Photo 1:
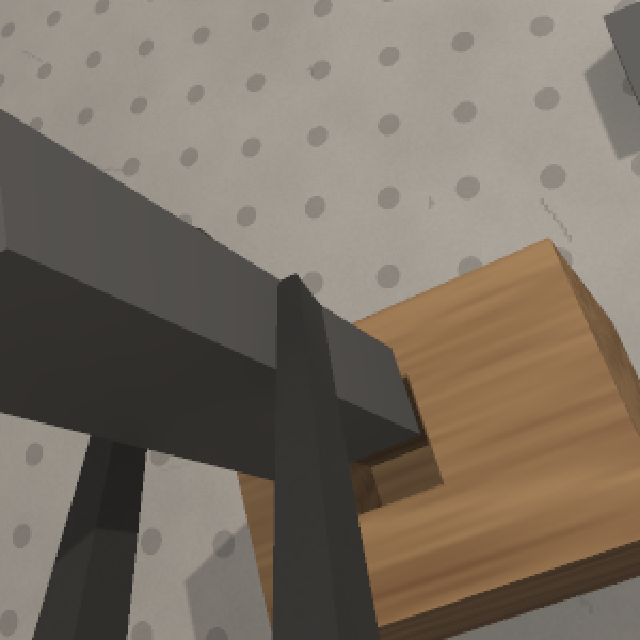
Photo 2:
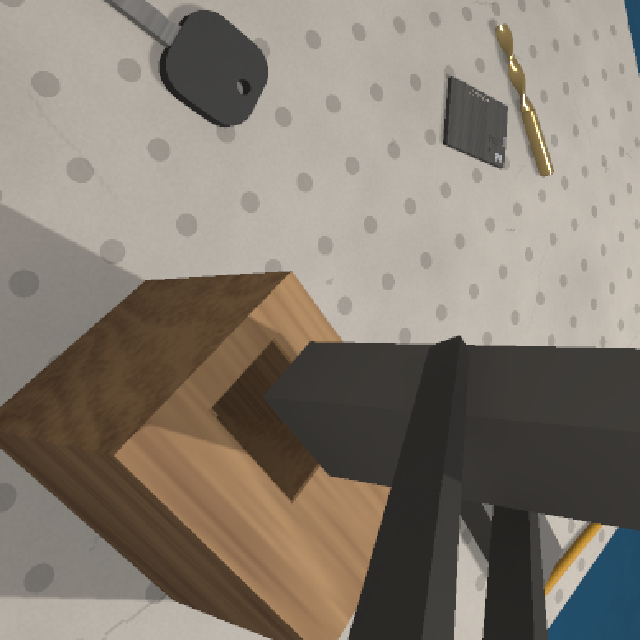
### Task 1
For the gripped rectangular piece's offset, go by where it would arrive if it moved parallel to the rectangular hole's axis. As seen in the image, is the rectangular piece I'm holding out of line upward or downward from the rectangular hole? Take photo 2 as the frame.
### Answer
upward
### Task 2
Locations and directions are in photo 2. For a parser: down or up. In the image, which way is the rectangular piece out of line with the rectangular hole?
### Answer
up
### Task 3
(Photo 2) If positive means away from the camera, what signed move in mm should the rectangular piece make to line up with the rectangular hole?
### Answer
-4.4 mm
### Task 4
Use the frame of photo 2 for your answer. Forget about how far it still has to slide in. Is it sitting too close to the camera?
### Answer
No
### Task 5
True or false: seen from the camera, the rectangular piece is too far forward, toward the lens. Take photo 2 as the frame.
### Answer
False
